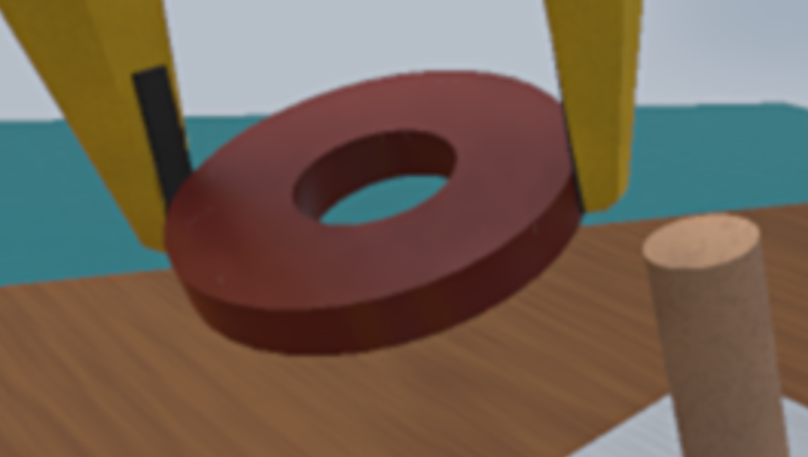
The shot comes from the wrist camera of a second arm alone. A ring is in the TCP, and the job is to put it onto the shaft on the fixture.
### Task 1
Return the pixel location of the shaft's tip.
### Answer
(701, 240)
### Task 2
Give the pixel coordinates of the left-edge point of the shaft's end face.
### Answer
(643, 253)
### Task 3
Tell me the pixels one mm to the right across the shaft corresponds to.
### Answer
7.1
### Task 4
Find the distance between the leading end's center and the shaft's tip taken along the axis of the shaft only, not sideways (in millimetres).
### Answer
8.5
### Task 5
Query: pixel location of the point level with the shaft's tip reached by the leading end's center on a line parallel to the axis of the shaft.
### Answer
(408, 276)
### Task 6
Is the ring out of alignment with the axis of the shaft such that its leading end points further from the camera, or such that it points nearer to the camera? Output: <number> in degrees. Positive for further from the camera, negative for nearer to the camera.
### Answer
+11
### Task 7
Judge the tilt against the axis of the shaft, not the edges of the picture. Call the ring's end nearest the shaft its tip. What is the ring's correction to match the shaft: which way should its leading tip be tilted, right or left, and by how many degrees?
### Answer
Left, 2 degrees
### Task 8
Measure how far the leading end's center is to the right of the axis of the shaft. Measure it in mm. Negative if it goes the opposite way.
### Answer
-40.2
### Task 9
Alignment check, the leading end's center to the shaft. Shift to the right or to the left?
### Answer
right
